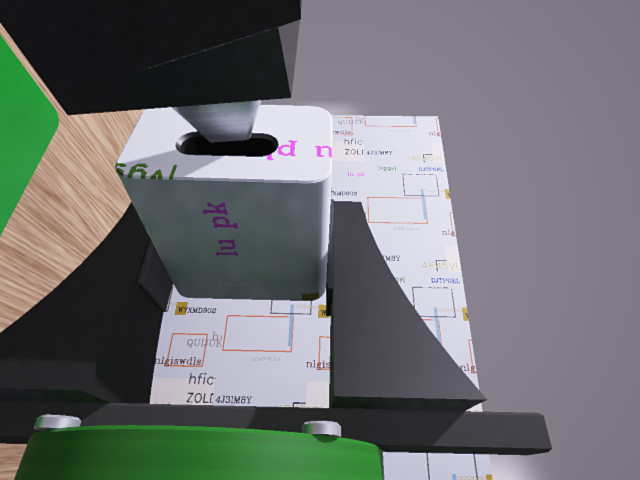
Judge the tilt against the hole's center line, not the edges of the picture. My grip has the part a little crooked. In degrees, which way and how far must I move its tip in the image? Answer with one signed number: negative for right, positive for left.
7°
